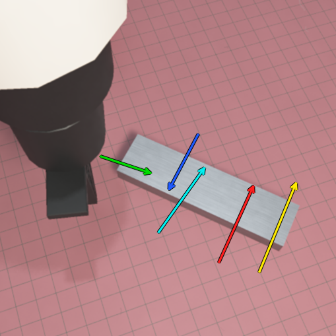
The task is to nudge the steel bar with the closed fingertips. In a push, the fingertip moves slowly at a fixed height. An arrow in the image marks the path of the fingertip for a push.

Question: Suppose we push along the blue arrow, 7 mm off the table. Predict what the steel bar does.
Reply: It slides, and turns counterclockwise by about 25° (seen from above).

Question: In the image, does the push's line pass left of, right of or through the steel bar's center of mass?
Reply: Left of it

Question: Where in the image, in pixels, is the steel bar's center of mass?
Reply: [206, 191]

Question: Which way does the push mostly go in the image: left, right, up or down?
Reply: down

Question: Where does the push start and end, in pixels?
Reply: From [198, 134] to [169, 189]
